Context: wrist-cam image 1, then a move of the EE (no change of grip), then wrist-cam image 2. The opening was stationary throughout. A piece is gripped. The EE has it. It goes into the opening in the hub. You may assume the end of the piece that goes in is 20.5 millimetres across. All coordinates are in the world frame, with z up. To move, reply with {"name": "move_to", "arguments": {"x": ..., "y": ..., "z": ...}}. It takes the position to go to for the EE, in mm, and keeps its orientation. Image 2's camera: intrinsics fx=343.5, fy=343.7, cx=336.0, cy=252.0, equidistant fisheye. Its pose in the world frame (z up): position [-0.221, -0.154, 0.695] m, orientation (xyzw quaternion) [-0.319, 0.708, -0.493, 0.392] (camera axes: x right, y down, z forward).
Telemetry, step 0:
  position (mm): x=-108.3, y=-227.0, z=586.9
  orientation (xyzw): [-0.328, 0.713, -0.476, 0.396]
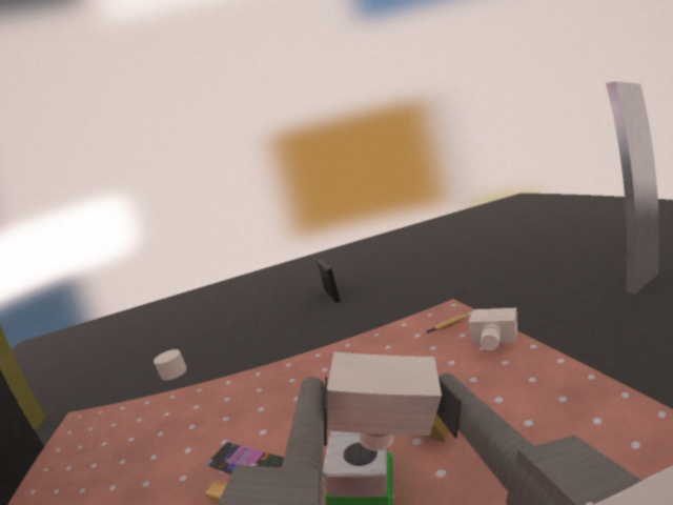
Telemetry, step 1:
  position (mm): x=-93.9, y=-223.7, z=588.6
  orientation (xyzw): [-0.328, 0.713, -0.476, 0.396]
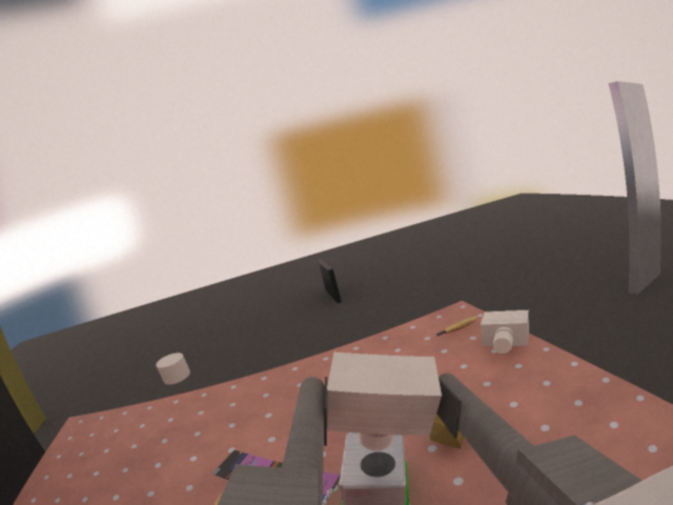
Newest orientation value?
[-0.328, 0.713, -0.476, 0.396]
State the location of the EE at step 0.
x=-108.3, y=-227.0, z=586.9
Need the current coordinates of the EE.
x=-93.9, y=-223.7, z=588.6
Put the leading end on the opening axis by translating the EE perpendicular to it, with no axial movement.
{"name": "move_to", "arguments": {"x": -93.8, "y": -224.2, "z": 588.6}}
